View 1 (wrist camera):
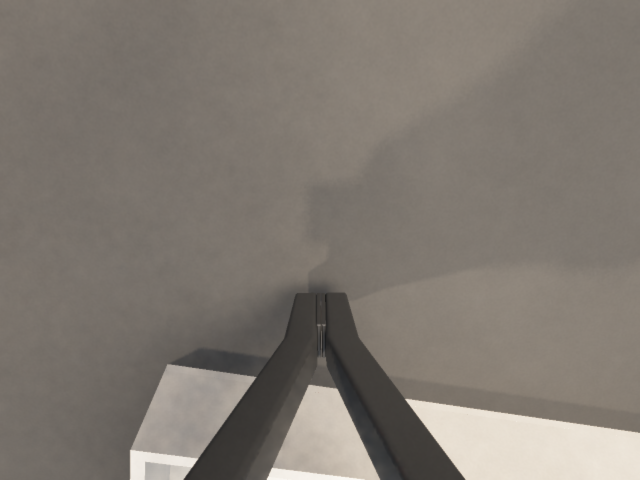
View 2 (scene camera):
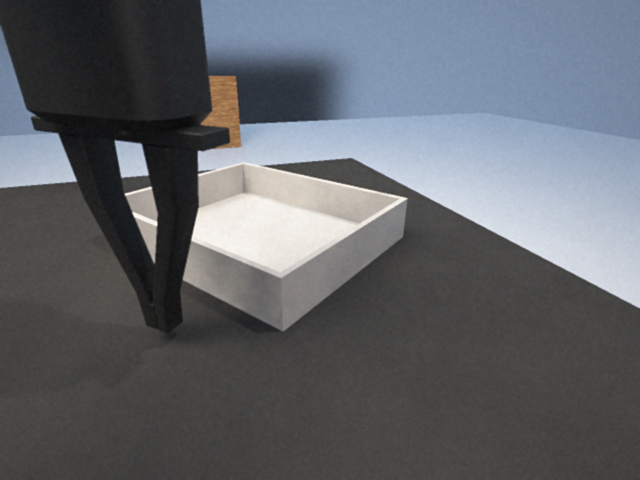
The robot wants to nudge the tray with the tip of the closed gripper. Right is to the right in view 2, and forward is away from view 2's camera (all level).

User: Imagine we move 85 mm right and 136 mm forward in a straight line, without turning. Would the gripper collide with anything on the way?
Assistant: Yes.
